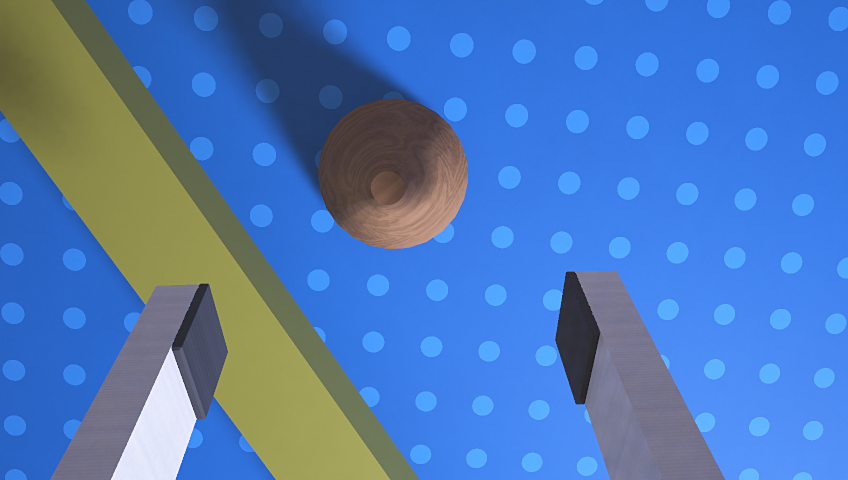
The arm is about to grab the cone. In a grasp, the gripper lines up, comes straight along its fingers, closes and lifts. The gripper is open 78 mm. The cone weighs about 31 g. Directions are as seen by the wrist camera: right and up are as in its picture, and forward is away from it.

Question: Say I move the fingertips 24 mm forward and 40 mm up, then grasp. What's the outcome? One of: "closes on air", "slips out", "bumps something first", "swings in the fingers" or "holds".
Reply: holds

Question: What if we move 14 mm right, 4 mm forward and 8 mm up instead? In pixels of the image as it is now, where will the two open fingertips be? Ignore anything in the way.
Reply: [283, 280] and [612, 269]

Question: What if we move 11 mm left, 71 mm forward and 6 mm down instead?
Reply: [258, 309] and [480, 301]

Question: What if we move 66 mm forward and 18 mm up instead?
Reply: [287, 240] and [514, 233]

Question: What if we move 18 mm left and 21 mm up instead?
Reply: [139, 224] and [481, 214]
